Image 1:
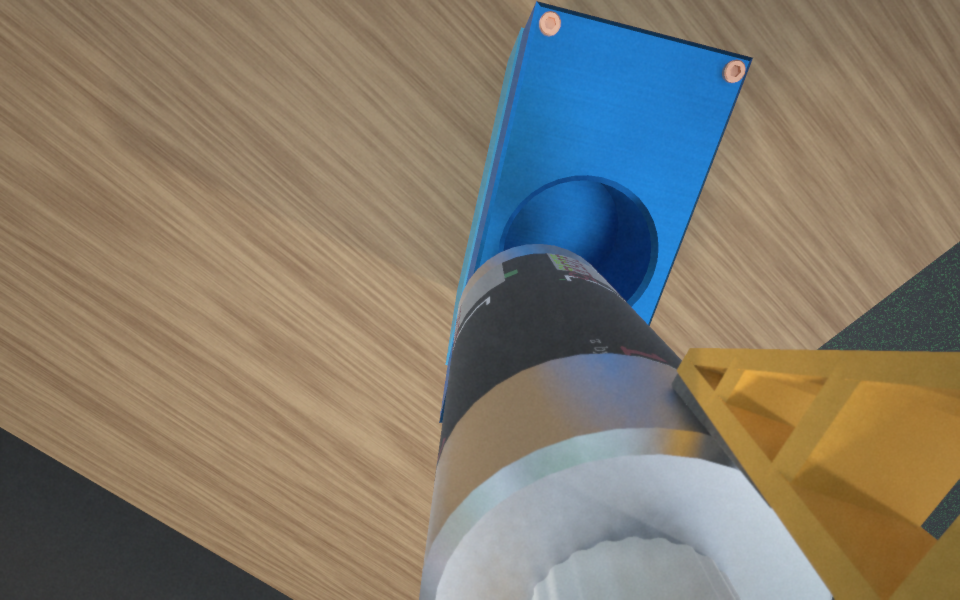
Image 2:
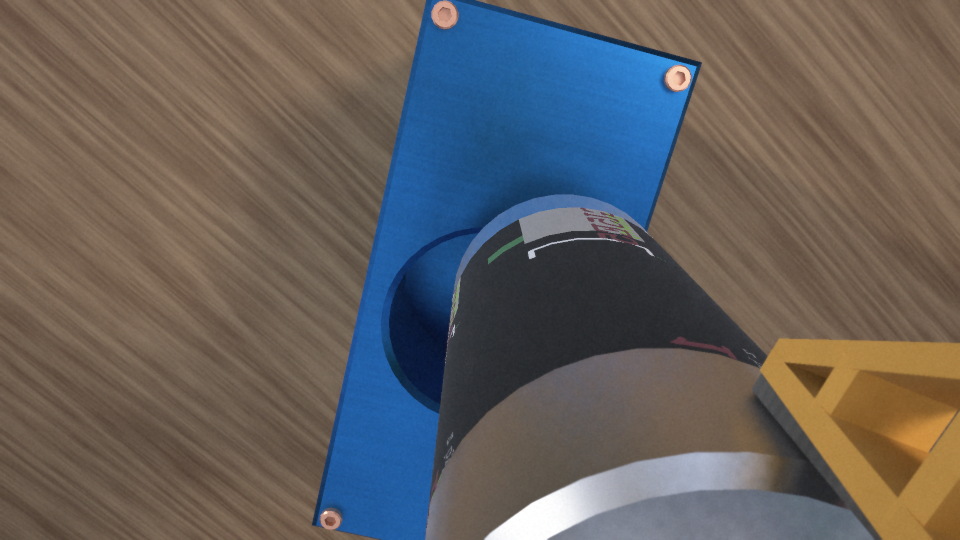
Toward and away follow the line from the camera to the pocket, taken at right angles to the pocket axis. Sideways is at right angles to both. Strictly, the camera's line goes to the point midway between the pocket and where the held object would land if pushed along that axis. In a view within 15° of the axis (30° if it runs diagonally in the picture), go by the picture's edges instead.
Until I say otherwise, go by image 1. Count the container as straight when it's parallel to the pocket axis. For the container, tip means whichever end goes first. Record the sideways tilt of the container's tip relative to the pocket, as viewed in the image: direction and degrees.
Left, 2°
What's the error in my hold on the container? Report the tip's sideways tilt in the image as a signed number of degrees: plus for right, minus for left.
-2°
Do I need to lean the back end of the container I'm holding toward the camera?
No.
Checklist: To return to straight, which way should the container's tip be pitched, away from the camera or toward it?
The tip should be pitched 2° toward the camera.
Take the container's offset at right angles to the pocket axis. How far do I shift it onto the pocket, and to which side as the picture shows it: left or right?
22.5 mm to the right
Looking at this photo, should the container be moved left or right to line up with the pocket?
It should be moved right.
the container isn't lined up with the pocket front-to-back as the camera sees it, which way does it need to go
forward, toward the camera
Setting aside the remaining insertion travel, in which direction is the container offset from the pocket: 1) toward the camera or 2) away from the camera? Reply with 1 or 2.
2
